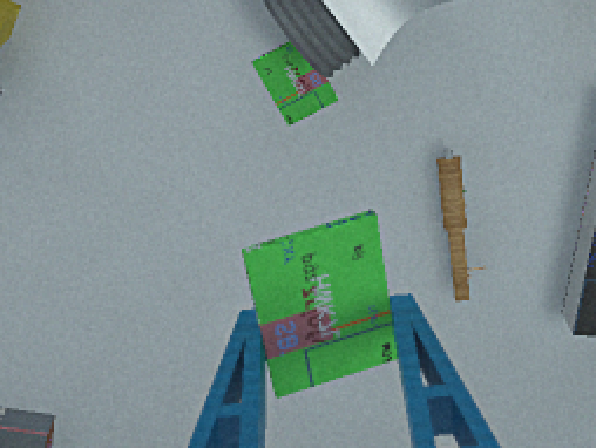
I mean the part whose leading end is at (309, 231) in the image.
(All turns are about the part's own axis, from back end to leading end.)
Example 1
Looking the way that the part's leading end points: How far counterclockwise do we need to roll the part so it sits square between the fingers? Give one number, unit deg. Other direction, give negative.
+16
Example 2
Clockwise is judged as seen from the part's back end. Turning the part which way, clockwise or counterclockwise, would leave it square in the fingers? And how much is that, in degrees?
16° counterclockwise
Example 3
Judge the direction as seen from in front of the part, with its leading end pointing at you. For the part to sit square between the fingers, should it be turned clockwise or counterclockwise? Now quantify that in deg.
16° clockwise
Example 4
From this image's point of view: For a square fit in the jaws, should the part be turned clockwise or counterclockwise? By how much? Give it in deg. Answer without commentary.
16° clockwise
